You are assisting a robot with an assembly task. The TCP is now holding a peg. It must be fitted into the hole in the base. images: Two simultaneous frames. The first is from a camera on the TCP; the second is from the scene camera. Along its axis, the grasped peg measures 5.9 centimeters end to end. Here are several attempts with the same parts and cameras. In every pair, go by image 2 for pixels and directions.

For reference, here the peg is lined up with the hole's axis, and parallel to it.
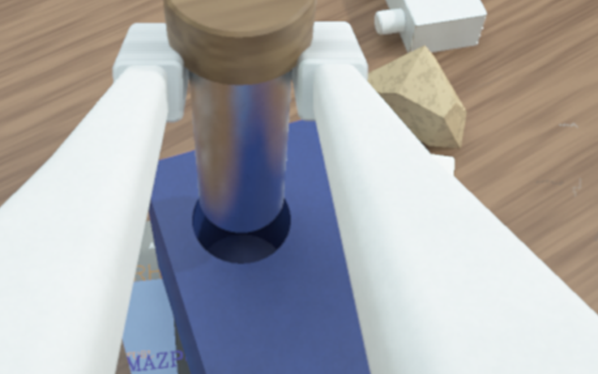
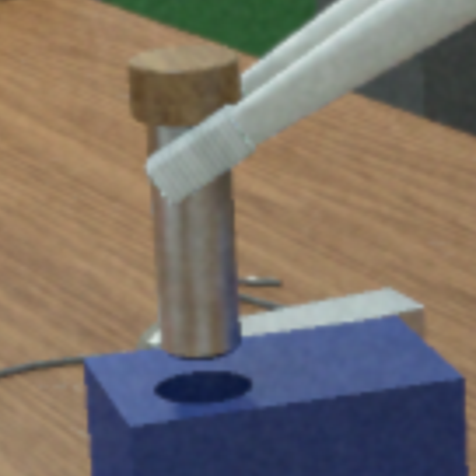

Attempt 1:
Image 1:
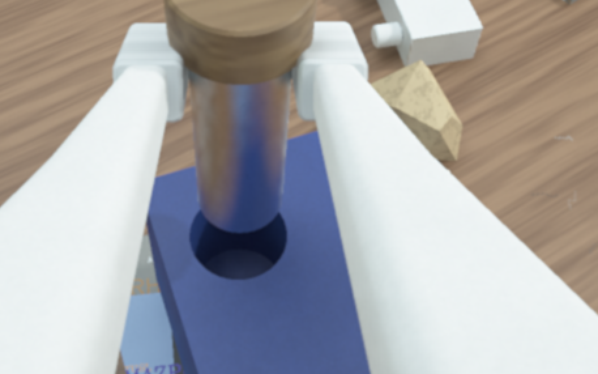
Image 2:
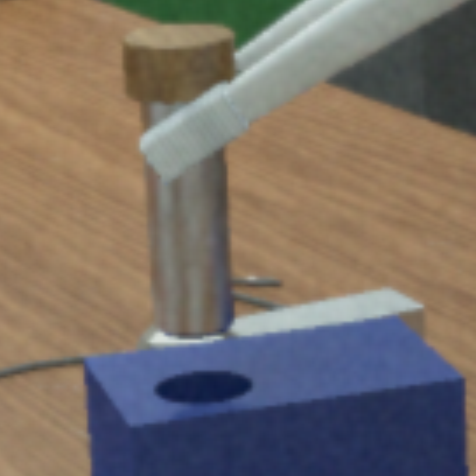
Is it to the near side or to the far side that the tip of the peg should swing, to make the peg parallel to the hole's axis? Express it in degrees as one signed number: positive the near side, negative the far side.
-0.3

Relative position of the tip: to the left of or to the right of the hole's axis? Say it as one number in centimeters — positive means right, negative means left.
-0.1

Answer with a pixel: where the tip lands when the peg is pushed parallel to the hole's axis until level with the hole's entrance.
[198, 386]

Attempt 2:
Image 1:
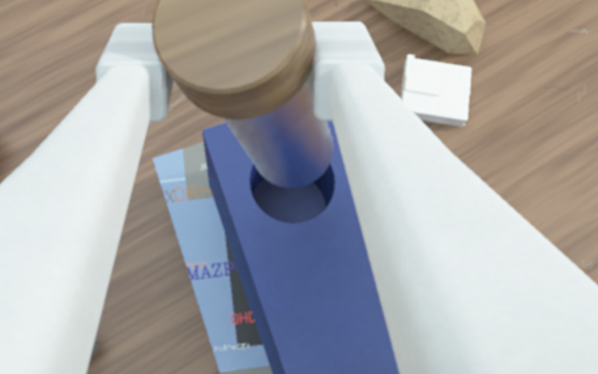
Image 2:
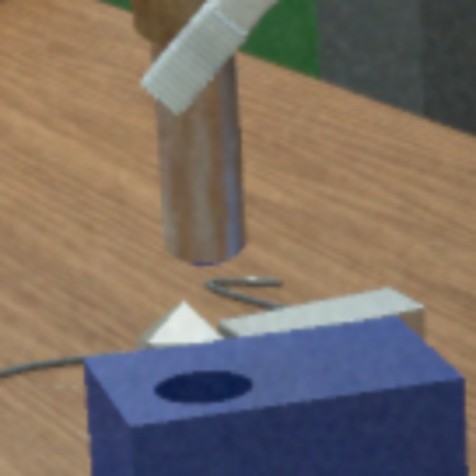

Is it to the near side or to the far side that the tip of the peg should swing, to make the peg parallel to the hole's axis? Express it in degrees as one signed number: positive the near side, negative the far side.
11.9

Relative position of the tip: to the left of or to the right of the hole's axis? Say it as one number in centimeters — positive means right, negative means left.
0.2

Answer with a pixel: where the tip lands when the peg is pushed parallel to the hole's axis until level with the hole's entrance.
[214, 388]

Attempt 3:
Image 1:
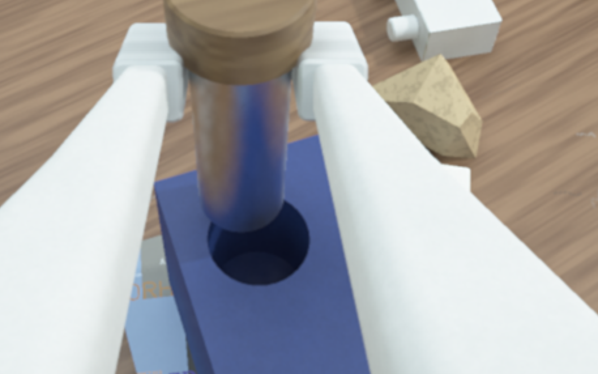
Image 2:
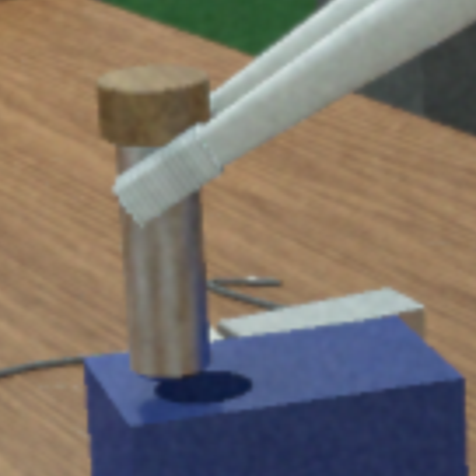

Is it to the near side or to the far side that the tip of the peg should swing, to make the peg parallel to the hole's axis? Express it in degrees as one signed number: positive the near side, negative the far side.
0.0

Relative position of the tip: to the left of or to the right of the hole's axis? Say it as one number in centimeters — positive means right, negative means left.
-0.6

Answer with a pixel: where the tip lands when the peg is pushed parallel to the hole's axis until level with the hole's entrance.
[172, 393]

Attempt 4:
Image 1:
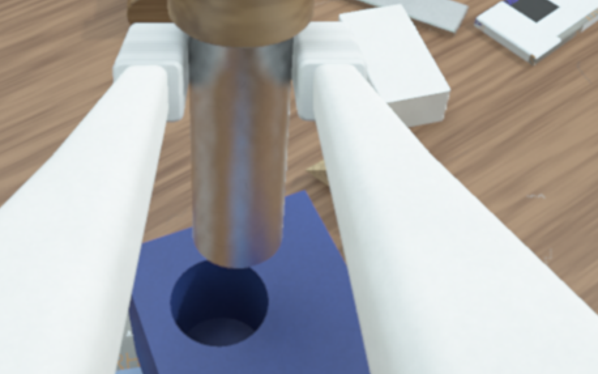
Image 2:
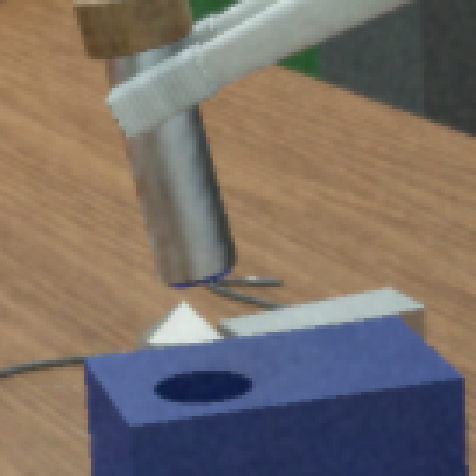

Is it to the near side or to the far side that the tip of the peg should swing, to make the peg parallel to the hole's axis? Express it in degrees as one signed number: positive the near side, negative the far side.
-2.2

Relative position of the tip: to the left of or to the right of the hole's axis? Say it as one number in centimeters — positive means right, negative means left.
0.1

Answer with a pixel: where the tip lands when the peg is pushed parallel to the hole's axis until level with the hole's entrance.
[206, 380]
